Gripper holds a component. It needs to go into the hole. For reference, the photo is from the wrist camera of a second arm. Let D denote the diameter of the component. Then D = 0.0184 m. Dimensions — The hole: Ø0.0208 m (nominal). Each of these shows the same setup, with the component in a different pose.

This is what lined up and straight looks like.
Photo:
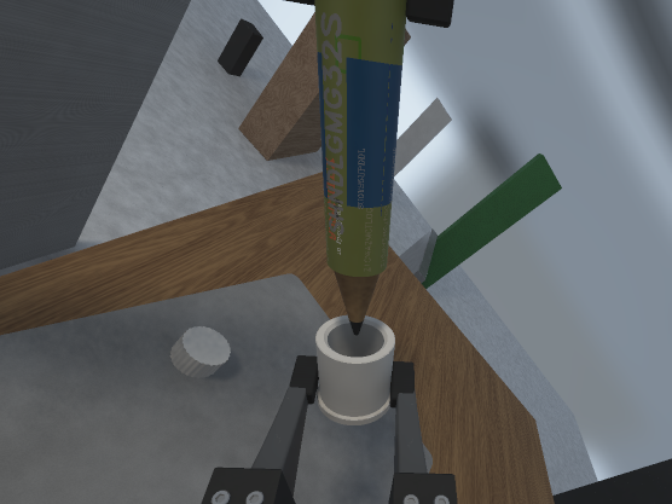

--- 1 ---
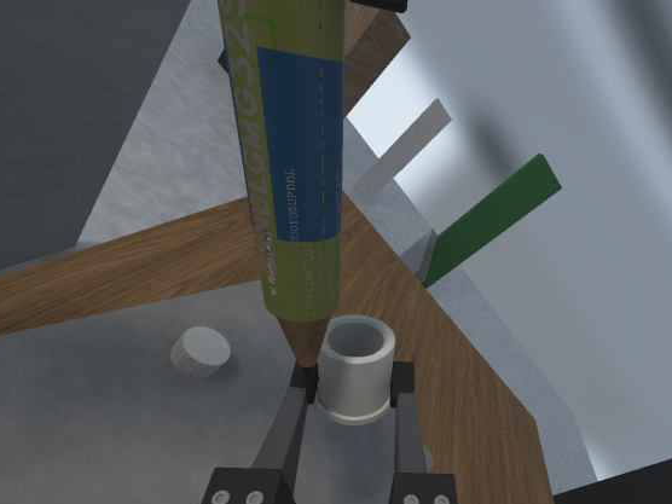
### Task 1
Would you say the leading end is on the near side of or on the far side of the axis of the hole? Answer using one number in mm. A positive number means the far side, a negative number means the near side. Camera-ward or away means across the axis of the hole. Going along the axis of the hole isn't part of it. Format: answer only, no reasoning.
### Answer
-22

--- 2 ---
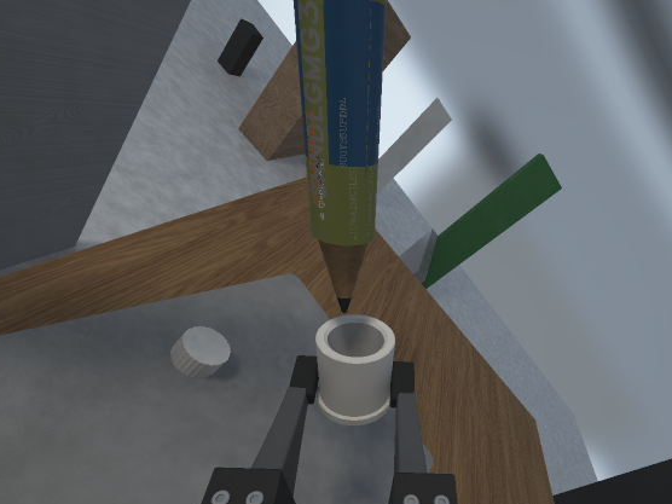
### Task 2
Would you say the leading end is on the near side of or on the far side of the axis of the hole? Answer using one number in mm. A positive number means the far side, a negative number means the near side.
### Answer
1

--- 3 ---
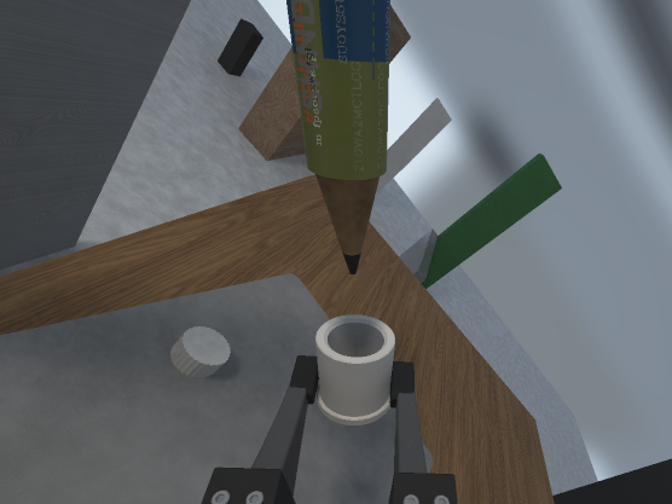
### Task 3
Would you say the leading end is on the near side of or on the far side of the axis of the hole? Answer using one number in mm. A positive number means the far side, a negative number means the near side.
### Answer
-8

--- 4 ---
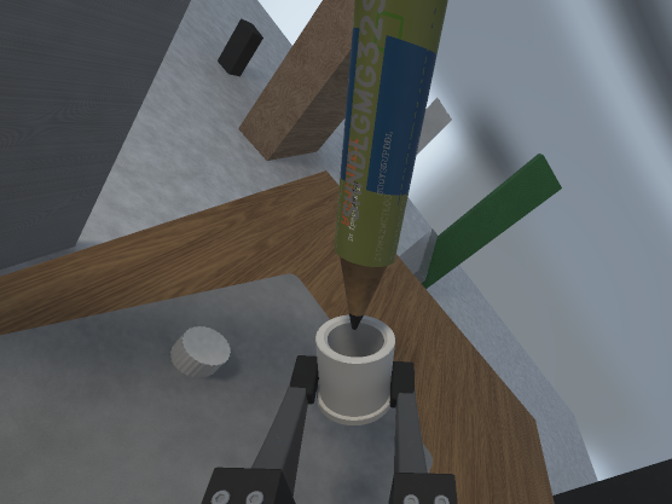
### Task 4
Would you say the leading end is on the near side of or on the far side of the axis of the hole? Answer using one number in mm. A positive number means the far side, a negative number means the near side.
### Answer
-2

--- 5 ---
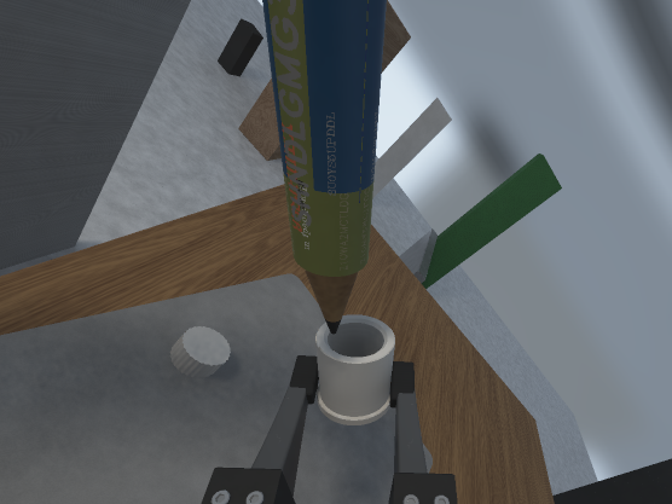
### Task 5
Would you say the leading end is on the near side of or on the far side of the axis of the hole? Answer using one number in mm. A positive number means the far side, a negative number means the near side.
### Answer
-13
